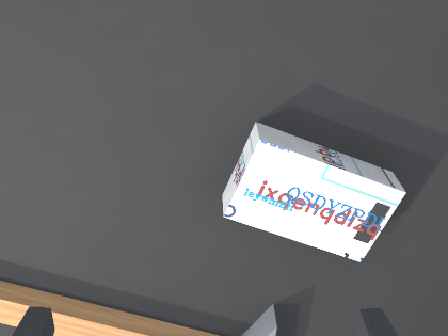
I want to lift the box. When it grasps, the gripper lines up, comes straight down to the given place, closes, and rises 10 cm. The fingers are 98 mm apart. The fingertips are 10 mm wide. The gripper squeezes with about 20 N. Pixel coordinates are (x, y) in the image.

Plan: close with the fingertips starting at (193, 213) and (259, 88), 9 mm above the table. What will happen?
The fingers miss it, and close on air.
